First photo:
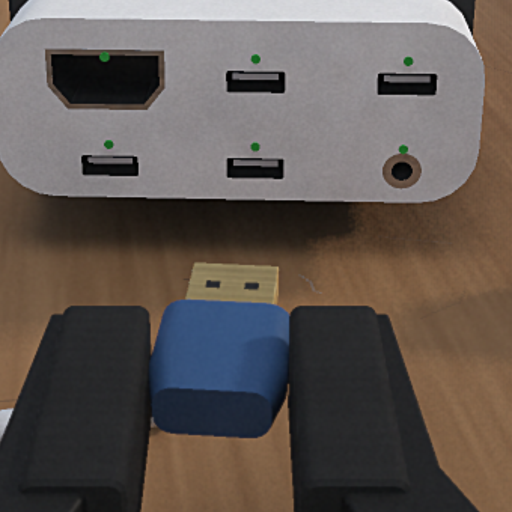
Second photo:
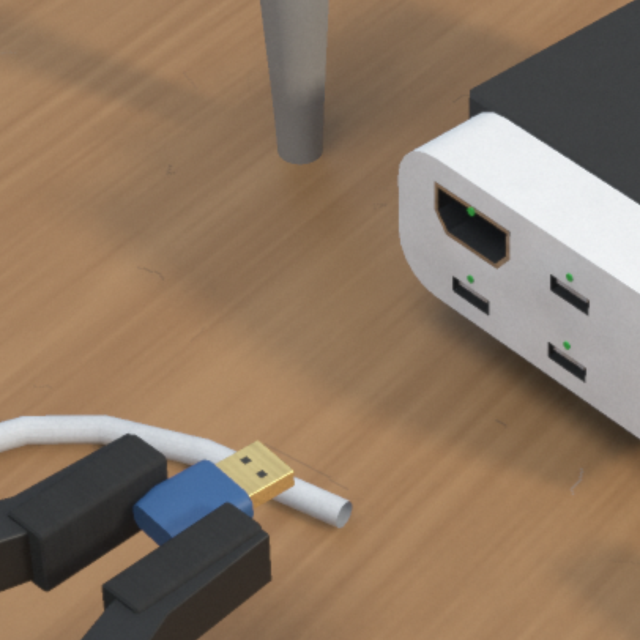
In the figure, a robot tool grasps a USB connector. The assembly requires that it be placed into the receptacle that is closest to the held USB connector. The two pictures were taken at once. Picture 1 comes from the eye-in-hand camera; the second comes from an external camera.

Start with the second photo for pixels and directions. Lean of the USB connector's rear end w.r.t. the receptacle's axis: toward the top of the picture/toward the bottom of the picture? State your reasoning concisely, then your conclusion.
Tip at (276, 462)
30 mm back along its center line: (156, 530)
If it were straight, that would be at (160, 534)
The difference has a component of 5.4 px toward the top of the picture
At about 5.05 px/mm, that's 5.4 / 5.05 = 1.1 mm
Its rear end leans asin(1.1 / 30) = 2° that way, so its tip points toward the bottom of the picture
So: Up

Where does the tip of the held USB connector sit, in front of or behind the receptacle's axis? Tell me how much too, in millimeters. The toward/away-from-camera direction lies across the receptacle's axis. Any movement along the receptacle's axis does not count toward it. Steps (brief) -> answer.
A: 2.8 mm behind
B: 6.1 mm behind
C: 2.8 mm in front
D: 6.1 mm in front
The second photo: tip at (276, 462), receptacle at (569, 295)
The first photo: tip at (236, 277), receptacle at (255, 82)
Let g be the gap along the axis, d the offset away from the second photo's camera, and s the offset downward in the second photo
s ≈ -2.4 mm
In the second photo it looks 68.9 mm out along the axis: 0.83 g + 0.55 d = 68.9
In the first photo it looks -0.4 mm across the axis (right is positive): -0.57 d + 0.82 s = -0.4
Solving: g = 84.8 mm, d = -2.8 mm
So: C

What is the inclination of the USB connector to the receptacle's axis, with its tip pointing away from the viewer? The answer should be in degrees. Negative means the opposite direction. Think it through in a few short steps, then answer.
Tip at (276, 462)
30 mm back along its center line: (156, 530)
If it were straight, that would be at (160, 534)
The difference has a component of 2.2 px away from the viewer
At about 2.1 px/mm, that's 2.2 / 2.1 = 1.0 mm
Its rear end leans asin(1.0 / 30) = 2° that way, so its tip points toward the viewer
So: -2
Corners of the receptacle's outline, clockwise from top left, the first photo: (226, 70), (285, 71), (284, 93), (226, 92)
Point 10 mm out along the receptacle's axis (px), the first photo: (254, 100)
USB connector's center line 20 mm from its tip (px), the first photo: (221, 361)
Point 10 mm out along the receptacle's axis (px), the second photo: (537, 315)
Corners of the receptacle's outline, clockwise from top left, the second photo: (550, 273), (589, 300), (588, 316), (549, 290)
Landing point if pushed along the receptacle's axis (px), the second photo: (569, 282)
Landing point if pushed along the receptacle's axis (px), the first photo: (255, 65)

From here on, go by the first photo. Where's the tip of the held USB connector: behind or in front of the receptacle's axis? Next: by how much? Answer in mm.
In front, 3.7 mm

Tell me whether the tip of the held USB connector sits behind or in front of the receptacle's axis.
In front
